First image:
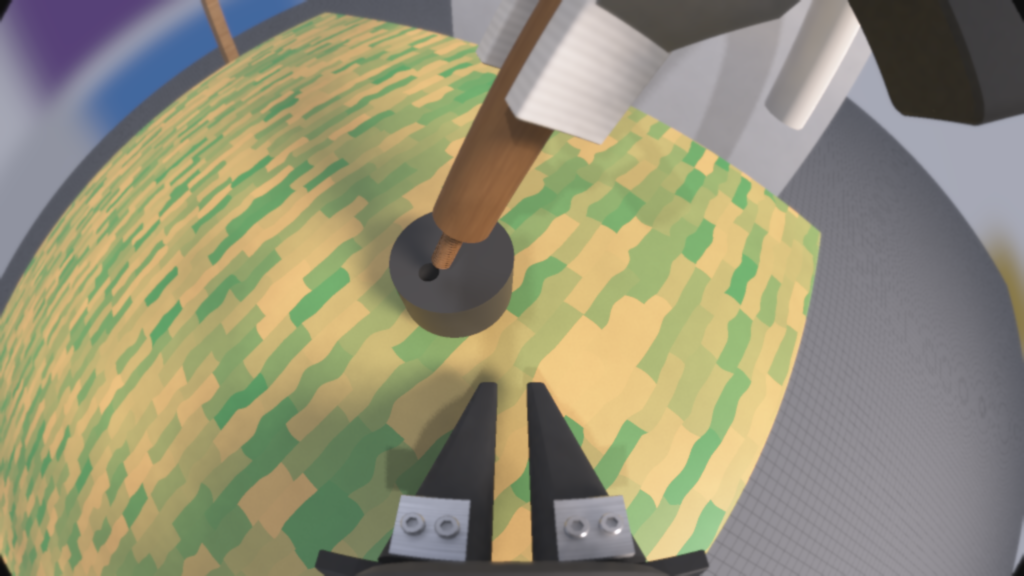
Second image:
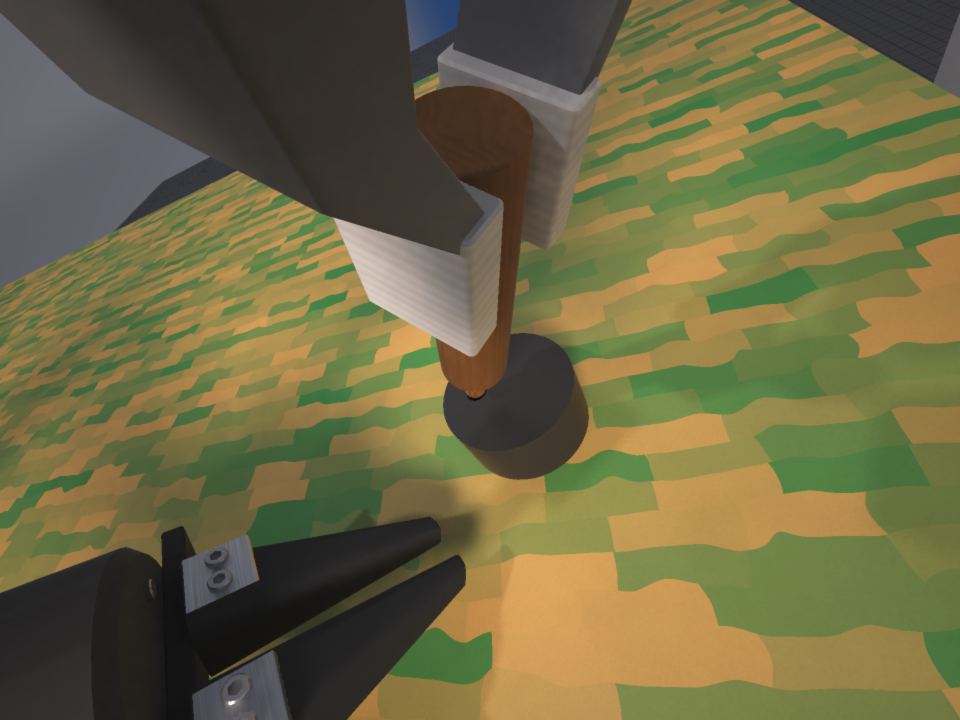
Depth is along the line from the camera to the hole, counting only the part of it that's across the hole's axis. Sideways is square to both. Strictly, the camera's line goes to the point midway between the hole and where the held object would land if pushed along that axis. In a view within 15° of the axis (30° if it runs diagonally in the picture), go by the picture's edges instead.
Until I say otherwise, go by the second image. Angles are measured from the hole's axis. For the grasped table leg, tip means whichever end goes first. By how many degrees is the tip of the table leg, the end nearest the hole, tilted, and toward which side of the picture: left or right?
12° to the left
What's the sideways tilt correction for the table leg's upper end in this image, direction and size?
Left, 12°
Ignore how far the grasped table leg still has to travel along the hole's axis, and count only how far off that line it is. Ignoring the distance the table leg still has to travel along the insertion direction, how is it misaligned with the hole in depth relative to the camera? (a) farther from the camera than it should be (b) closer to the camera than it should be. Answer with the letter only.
b
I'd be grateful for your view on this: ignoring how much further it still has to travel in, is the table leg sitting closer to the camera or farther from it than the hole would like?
closer
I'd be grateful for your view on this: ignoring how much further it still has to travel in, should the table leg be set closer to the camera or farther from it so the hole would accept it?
farther
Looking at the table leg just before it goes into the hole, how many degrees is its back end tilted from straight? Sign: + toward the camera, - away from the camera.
+23°
